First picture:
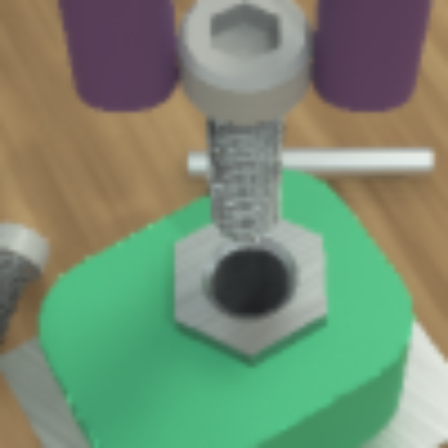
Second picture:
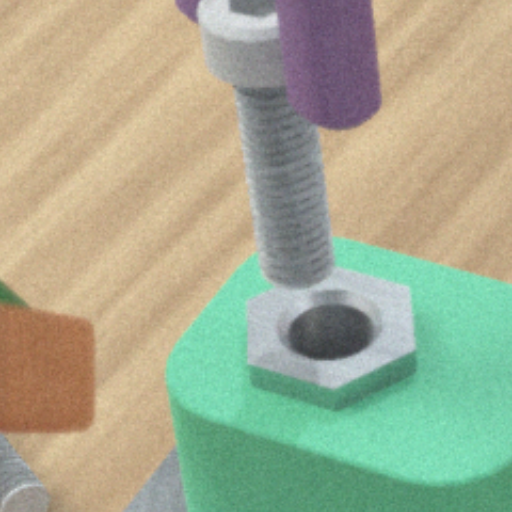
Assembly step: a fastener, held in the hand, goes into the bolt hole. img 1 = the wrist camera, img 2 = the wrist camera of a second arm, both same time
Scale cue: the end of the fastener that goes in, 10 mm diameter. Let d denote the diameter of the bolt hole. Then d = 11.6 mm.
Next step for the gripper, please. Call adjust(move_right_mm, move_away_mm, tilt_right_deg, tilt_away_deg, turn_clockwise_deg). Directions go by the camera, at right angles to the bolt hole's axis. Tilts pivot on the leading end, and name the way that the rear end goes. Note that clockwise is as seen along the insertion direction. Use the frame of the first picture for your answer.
adjust(-0.3, -3.8, -3, 1, 0)
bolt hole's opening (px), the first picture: (249, 277)
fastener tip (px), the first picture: (244, 213)
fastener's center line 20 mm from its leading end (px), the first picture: (245, 132)
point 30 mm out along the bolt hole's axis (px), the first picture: (237, 163)
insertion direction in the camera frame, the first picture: [0.04, 0.38, 0.92]
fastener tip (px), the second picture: (297, 268)
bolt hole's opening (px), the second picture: (329, 324)
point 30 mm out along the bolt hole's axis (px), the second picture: (311, 143)
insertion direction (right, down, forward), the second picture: [0.05, 0.70, 0.71]
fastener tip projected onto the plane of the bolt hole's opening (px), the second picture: (305, 336)
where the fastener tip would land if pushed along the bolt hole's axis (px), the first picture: (249, 254)
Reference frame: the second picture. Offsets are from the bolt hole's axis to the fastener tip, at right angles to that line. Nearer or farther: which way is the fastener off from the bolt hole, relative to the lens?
Nearer
